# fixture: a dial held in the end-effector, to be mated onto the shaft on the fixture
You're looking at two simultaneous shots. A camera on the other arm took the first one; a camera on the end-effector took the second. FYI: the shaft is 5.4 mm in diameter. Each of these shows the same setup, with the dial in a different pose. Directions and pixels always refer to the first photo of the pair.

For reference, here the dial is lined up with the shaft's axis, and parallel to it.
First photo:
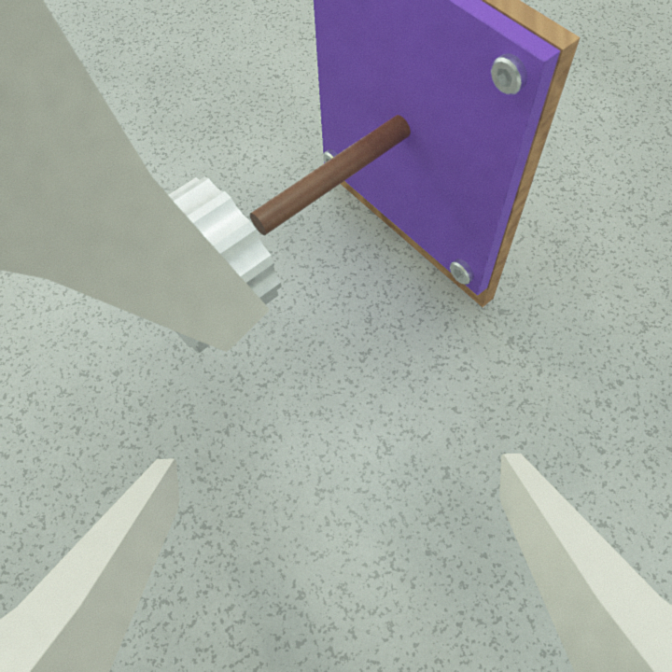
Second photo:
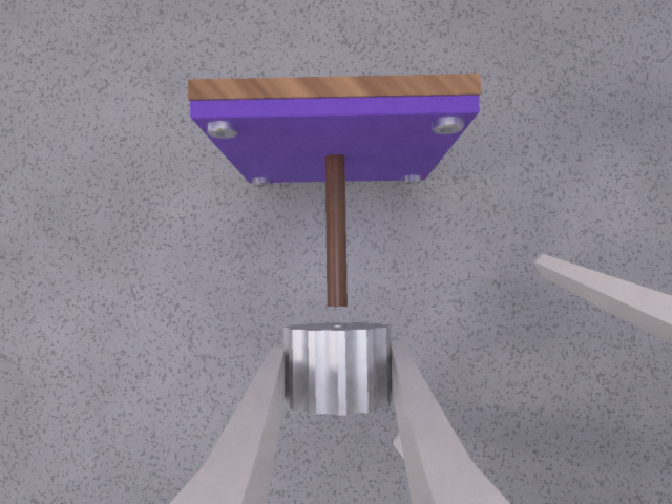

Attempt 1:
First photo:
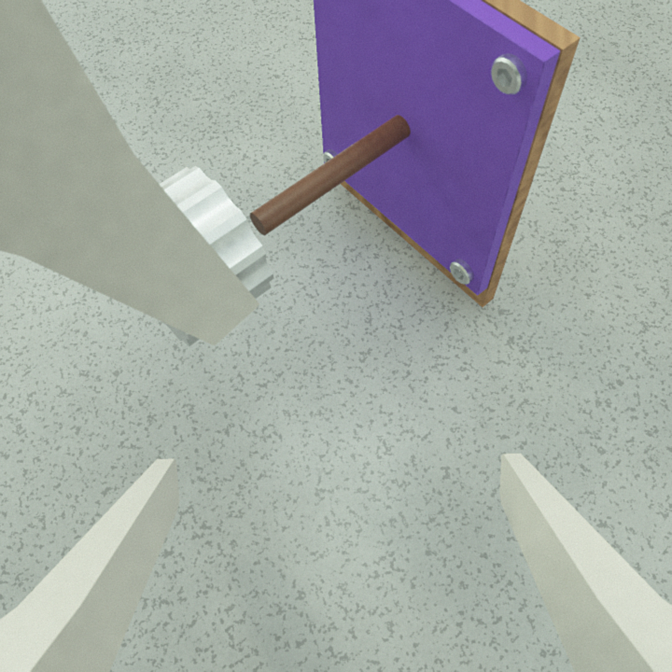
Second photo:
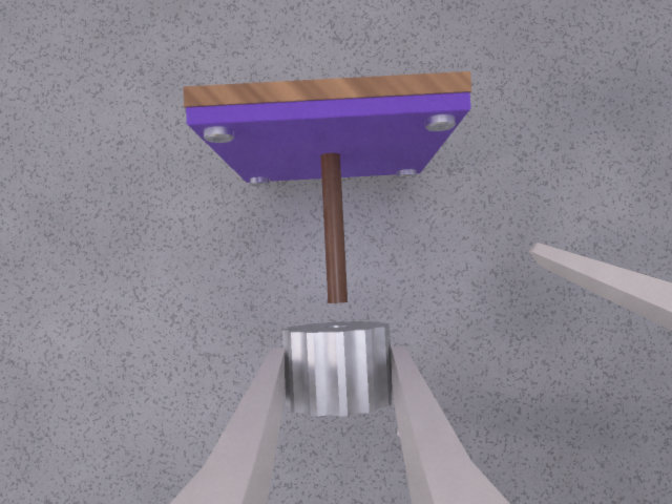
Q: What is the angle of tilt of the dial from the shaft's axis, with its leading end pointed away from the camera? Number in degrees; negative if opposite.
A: 0
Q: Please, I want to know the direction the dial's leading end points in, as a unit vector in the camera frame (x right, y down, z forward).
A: [0.76, -0.59, 0.29]

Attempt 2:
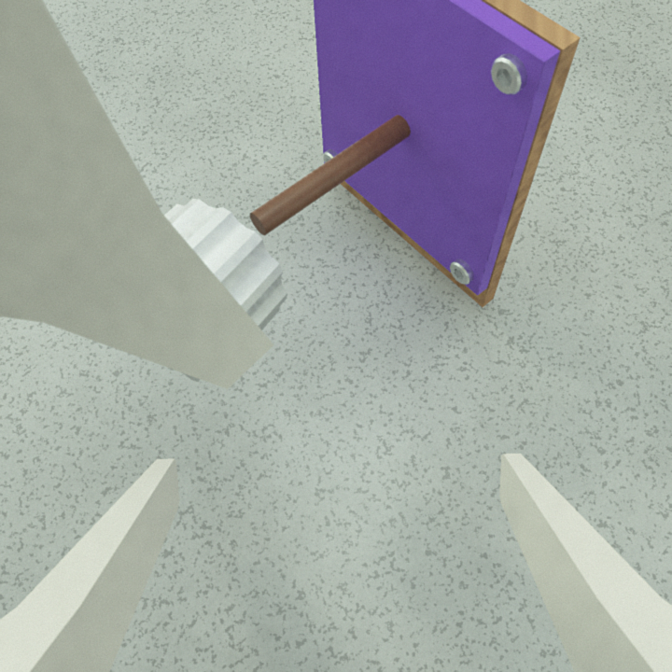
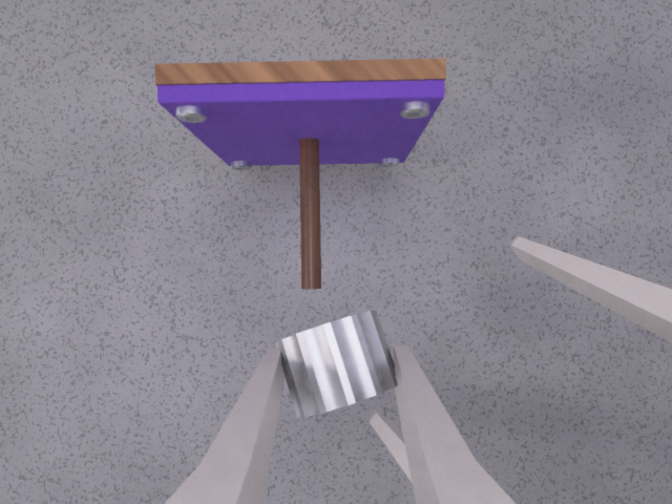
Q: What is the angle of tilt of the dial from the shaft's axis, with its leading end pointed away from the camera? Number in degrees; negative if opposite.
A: 17
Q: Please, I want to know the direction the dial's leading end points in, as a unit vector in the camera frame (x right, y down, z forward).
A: [0.53, -0.67, 0.52]
